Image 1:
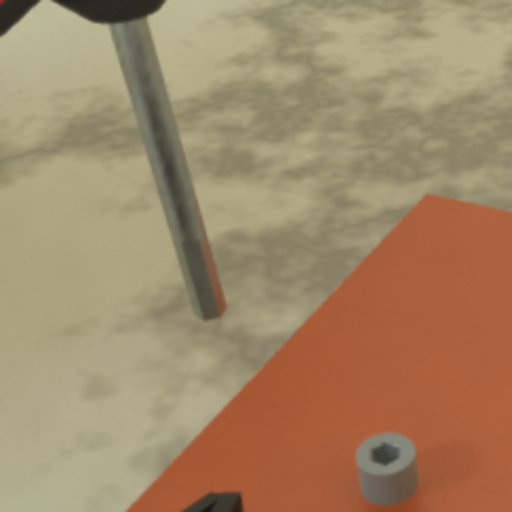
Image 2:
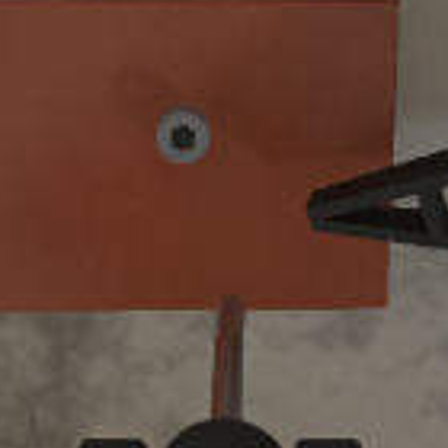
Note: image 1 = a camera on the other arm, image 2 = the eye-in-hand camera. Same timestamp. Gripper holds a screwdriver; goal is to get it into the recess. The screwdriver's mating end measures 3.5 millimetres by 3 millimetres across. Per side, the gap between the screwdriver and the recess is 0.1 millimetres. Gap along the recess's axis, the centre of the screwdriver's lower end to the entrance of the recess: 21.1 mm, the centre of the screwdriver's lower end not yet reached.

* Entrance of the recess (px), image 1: (385, 453)
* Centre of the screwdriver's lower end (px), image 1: (211, 313)
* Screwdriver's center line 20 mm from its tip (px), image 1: (163, 147)
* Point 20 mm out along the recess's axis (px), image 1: (367, 321)
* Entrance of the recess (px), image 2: (183, 138)
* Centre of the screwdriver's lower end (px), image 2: (230, 305)
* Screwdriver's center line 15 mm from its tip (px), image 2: (228, 365)
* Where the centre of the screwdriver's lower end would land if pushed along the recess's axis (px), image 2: (230, 247)
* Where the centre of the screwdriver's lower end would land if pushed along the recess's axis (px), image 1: (244, 453)
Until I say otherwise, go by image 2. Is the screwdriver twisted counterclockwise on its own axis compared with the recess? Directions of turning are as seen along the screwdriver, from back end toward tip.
No
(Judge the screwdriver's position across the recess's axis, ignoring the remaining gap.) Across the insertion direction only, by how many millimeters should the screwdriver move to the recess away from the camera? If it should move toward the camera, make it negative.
-15.1 mm
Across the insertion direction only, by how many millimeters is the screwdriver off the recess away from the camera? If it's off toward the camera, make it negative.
+15.1 mm
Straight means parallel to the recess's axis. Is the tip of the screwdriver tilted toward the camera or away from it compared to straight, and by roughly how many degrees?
Toward the camera, 4°
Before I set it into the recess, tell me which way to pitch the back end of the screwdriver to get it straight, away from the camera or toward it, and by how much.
Toward the camera by 4°
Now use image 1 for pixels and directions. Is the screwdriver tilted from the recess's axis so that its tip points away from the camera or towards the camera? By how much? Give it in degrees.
3 deg towards
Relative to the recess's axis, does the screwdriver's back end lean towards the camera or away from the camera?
Away
